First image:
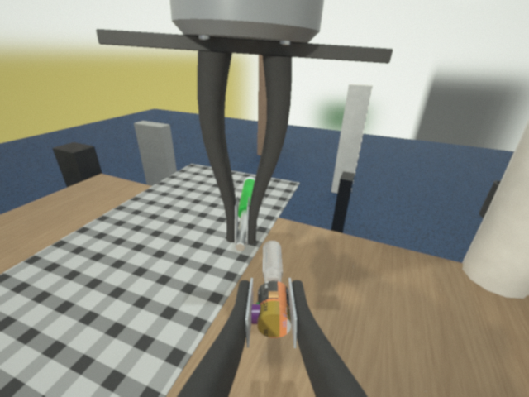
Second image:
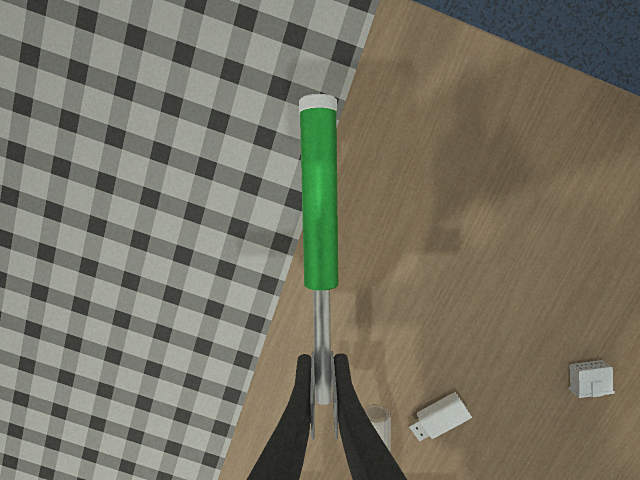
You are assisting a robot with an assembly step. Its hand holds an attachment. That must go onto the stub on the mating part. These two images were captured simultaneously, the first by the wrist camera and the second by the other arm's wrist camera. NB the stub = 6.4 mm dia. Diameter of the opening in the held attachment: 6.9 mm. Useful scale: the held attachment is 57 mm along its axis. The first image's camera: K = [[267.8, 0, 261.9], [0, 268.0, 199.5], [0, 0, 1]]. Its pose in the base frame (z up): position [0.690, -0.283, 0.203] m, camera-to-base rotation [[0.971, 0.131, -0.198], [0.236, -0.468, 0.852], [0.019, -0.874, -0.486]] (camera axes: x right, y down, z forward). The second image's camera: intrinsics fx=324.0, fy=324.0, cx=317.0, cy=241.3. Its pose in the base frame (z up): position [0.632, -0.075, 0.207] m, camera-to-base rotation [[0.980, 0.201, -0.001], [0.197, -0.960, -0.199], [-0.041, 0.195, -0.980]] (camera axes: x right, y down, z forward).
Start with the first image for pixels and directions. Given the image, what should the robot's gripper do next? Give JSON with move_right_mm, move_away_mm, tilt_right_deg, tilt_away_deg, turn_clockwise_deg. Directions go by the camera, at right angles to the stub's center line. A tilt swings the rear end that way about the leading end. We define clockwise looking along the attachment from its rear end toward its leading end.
{"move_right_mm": -19.7, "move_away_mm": 3.5, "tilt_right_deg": 0, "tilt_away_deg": 0, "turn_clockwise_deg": 0}
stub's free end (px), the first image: (240,247)
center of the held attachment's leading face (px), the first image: (272,247)
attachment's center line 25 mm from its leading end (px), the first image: (272,275)
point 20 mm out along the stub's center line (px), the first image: (236,268)
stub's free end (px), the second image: (323,400)
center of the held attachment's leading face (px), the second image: (376,412)
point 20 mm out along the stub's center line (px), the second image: (324,447)
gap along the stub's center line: 3 mm
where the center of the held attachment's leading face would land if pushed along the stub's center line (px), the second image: (376,405)
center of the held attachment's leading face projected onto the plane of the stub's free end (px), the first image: (271,244)
